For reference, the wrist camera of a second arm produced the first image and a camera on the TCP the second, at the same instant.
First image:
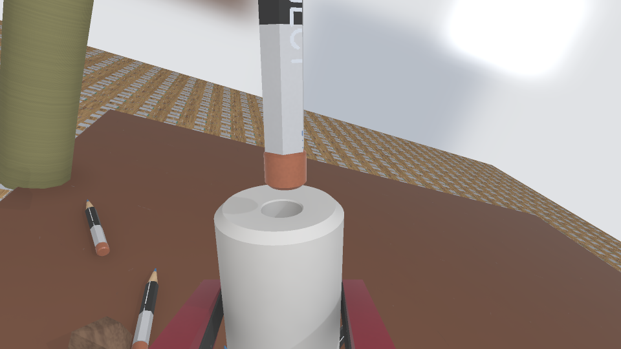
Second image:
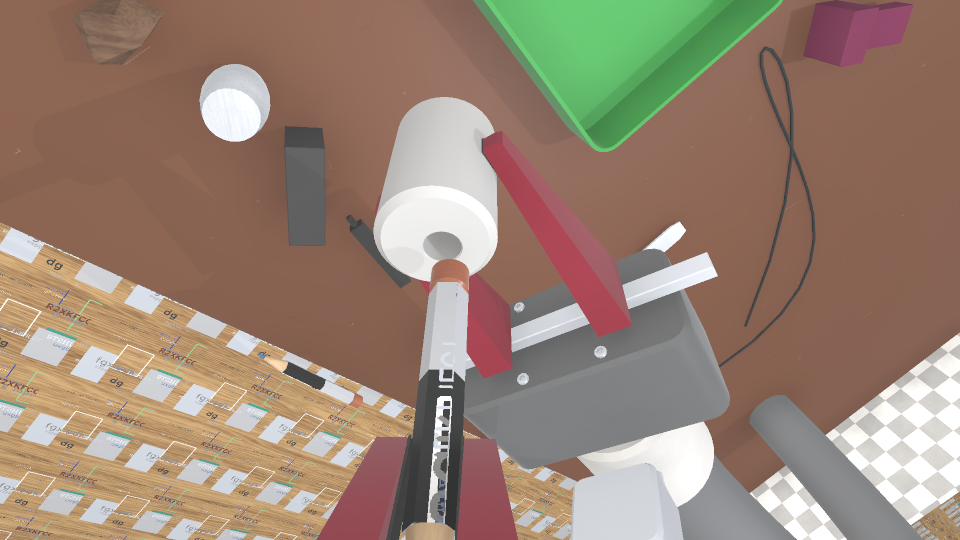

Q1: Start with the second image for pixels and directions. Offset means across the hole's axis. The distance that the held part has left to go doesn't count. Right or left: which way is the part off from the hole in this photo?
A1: It's off to the right.
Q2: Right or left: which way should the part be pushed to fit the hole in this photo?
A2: It should be pushed to the left.
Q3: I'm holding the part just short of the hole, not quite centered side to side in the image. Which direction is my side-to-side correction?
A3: Leftward.
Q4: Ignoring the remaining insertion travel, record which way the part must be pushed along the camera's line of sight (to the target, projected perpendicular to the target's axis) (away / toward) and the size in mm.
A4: Toward, 1.3 mm
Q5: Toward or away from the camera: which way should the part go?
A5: Toward the camera
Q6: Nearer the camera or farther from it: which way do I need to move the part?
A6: Nearer the camera.
